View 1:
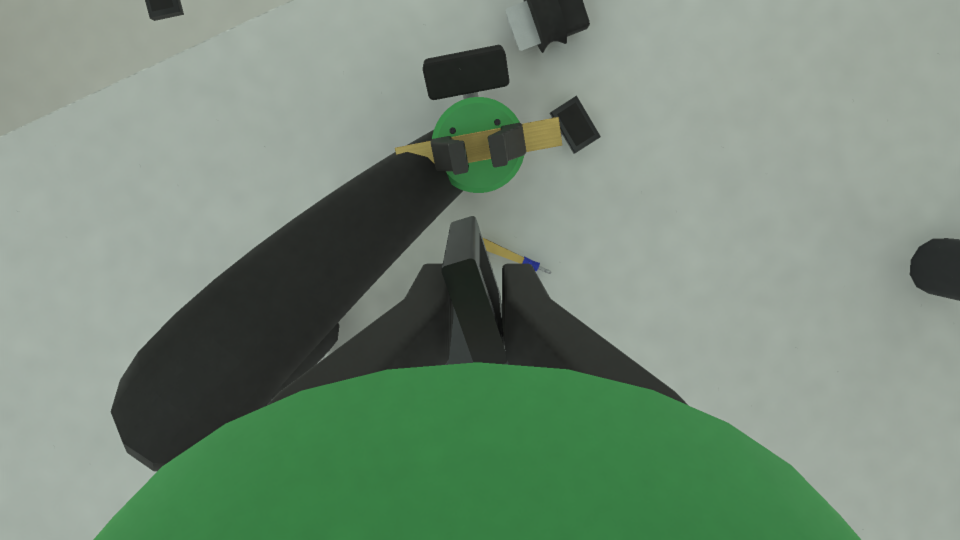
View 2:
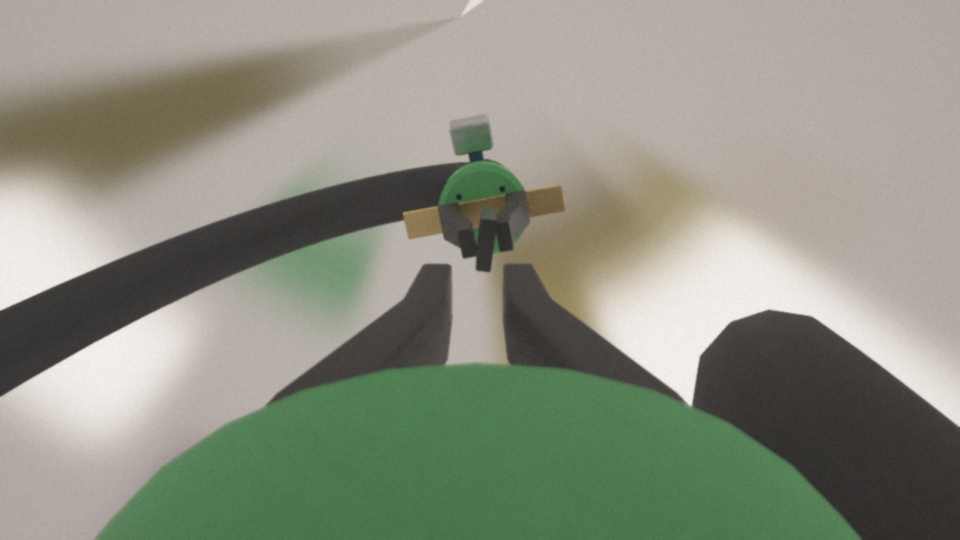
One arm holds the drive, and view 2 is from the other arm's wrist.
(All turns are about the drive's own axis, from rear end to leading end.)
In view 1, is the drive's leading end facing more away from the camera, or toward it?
Away

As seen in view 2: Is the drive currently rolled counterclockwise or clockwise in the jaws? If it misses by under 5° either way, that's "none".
Clockwise
